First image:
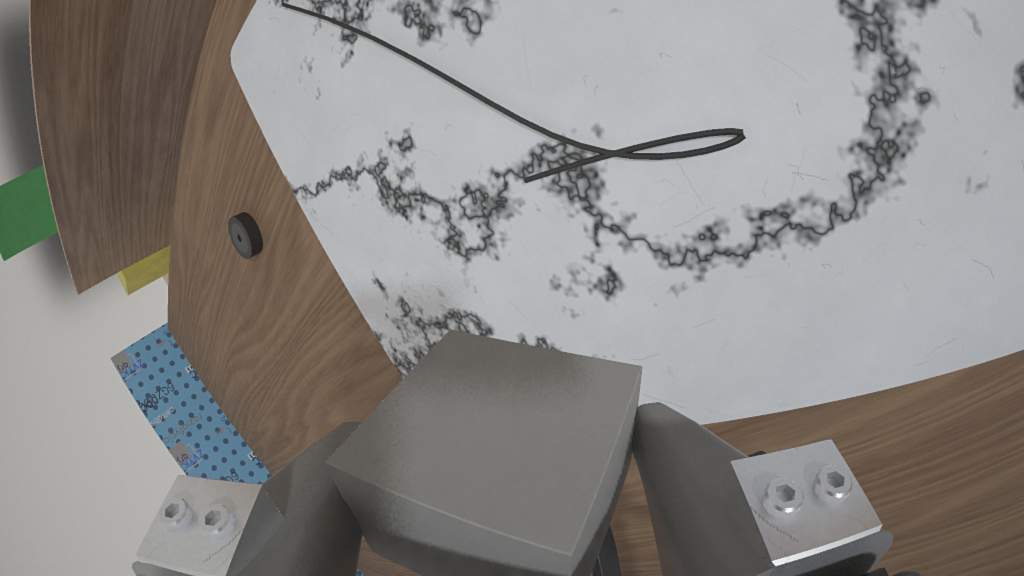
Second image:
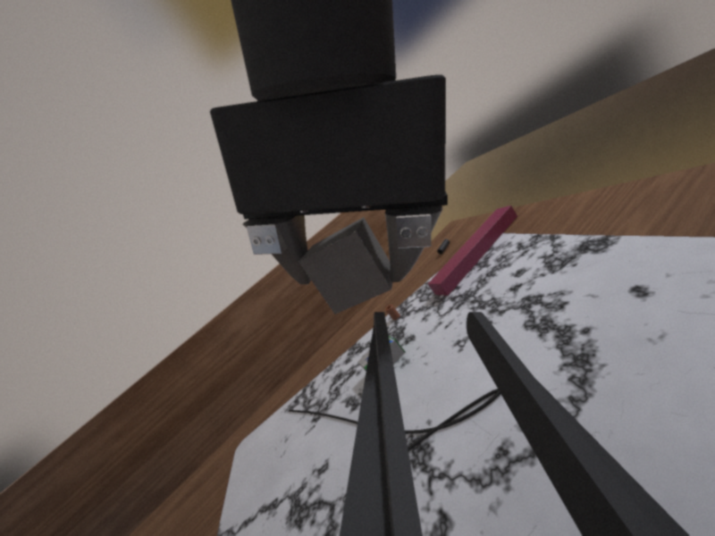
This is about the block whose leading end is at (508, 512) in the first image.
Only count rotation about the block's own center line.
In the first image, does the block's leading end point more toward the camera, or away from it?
away
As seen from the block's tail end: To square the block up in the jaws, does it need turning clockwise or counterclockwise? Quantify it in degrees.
counterclockwise, 24.9°
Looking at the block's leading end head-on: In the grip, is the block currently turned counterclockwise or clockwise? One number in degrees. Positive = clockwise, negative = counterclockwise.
-24.9
